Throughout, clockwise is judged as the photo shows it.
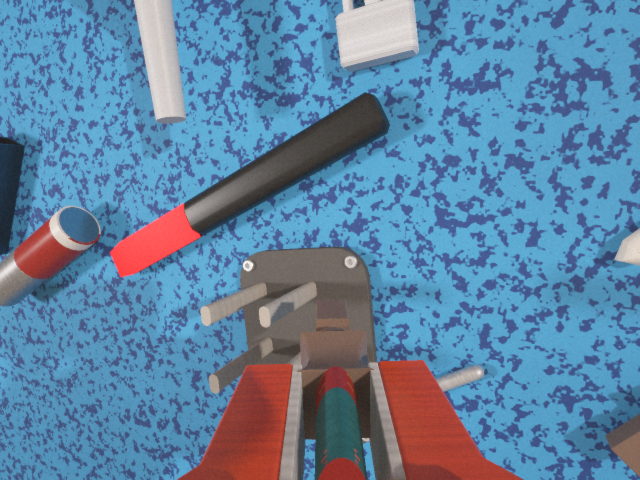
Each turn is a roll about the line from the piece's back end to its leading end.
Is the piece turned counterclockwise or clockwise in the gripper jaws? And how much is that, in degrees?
0°
